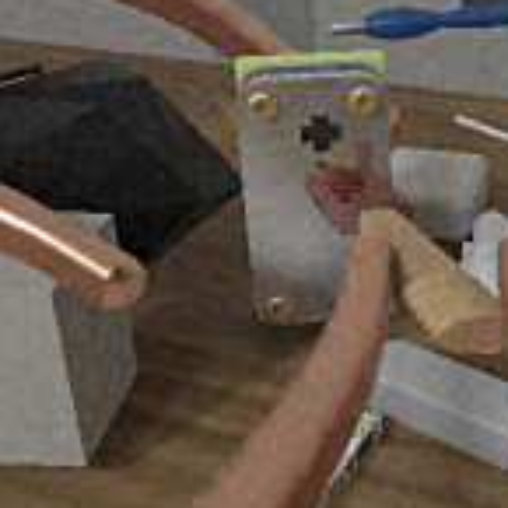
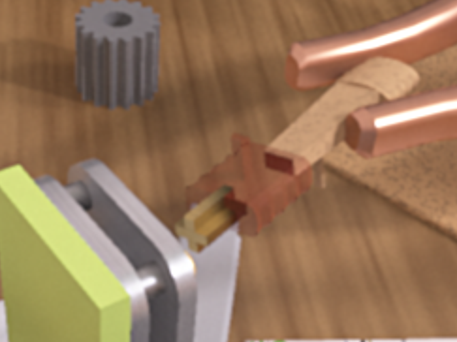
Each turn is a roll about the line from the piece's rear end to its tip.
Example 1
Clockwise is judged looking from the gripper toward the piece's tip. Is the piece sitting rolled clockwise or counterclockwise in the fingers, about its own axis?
Clockwise
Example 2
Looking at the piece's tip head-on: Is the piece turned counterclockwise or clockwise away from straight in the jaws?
Counterclockwise
